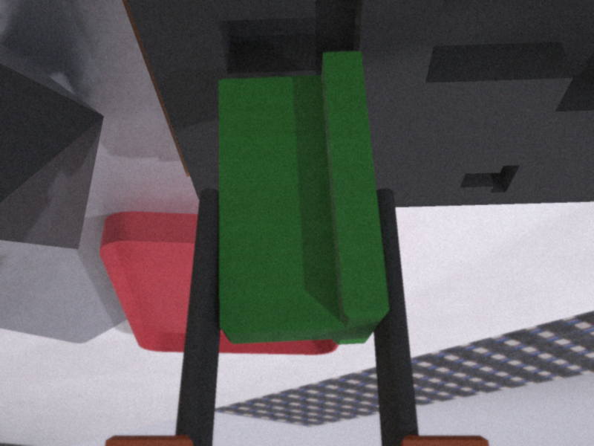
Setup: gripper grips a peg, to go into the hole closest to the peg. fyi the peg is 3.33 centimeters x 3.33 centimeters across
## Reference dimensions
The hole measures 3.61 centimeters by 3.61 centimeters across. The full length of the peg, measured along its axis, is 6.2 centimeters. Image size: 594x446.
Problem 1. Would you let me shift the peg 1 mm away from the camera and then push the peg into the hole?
No. That move goes the wrong way. Swing the peg's rear end 2° left and 8° toward the camera, pivoting on its tip. Turn it 2° counterclockwise, as seen from its rear end. Shift the peg 1 mm toward the camera. Then push it straight in.
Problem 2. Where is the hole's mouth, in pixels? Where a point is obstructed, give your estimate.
x=290, y=46
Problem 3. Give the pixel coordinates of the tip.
x=288, y=91
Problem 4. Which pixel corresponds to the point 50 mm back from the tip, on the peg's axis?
x=298, y=283
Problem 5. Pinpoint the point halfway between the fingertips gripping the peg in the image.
x=296, y=212
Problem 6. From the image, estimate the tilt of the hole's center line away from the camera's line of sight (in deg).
44°
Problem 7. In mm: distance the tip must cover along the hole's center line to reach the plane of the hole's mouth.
15 mm
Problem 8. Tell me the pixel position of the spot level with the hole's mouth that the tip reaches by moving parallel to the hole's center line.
x=288, y=49
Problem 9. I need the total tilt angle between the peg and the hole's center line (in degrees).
8°
